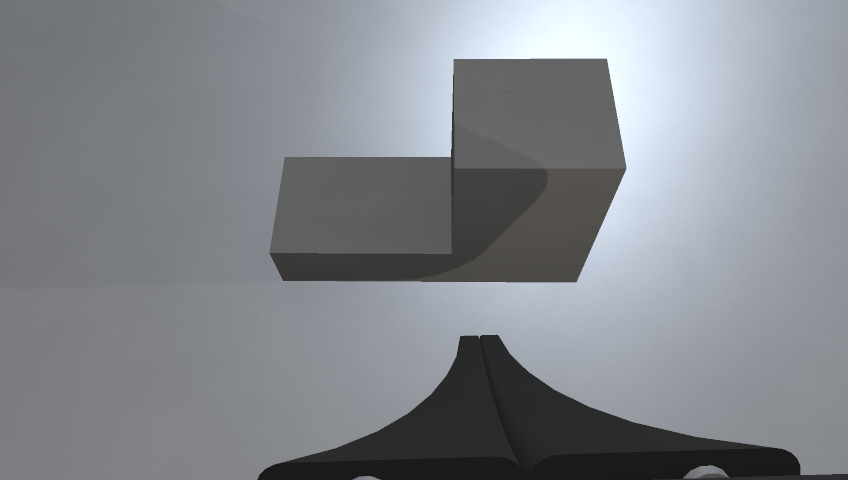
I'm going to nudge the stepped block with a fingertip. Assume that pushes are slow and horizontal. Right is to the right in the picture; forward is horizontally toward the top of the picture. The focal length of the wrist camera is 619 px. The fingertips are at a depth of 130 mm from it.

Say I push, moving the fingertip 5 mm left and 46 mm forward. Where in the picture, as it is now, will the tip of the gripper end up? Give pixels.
(452, 174)

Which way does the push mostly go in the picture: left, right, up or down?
up

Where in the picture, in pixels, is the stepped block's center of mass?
(472, 193)

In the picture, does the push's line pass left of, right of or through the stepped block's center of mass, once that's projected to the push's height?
Left of it

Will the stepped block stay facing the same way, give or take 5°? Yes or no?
No
